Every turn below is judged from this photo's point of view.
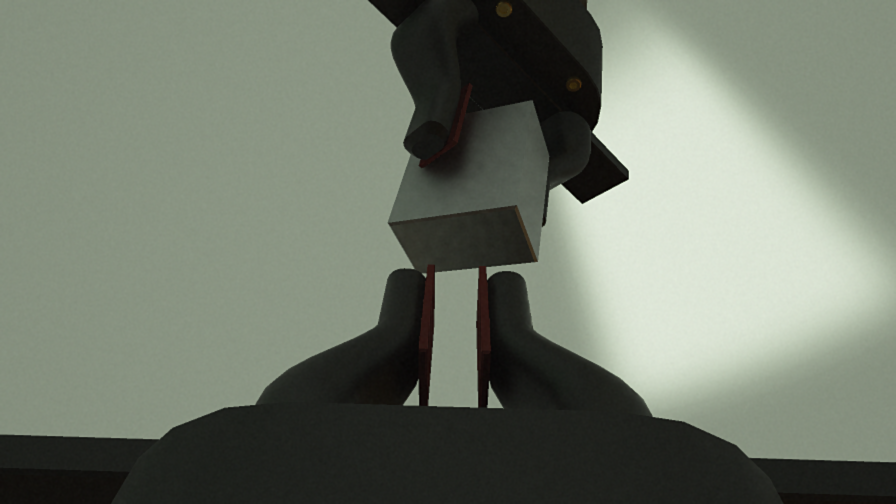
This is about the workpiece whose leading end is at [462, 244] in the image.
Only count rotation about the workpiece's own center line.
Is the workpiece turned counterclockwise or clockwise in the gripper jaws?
clockwise
